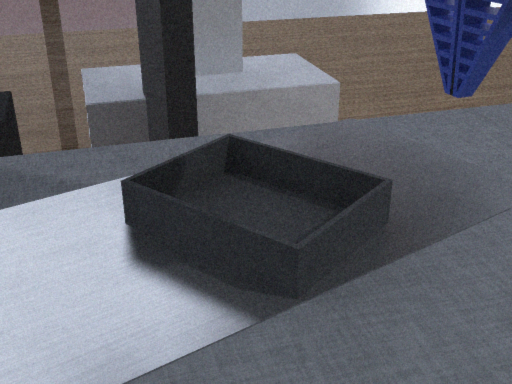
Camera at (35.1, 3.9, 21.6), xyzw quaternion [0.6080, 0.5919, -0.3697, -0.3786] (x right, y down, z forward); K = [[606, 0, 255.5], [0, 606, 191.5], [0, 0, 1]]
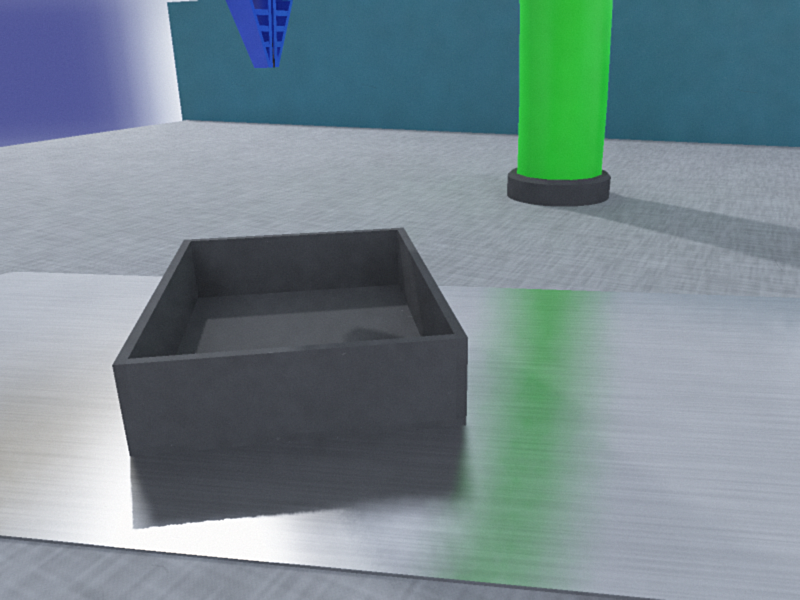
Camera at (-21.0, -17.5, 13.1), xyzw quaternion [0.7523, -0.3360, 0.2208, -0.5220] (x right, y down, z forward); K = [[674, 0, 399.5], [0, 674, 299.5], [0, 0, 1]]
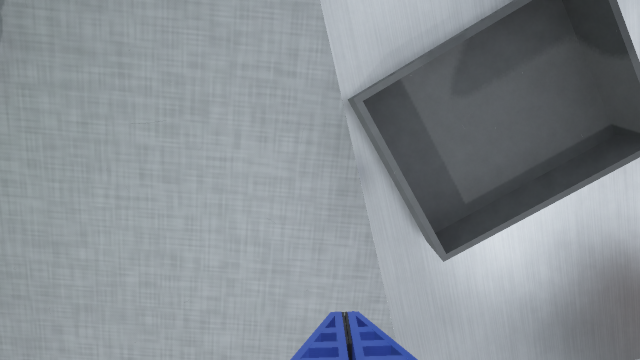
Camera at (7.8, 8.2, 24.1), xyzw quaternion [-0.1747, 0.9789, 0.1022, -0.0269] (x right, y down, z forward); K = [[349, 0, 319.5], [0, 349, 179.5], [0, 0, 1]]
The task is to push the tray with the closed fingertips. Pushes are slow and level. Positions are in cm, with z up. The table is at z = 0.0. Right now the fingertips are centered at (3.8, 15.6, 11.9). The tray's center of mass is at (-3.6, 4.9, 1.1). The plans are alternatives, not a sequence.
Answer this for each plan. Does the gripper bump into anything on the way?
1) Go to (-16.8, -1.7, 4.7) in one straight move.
No
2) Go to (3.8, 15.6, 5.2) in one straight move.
No
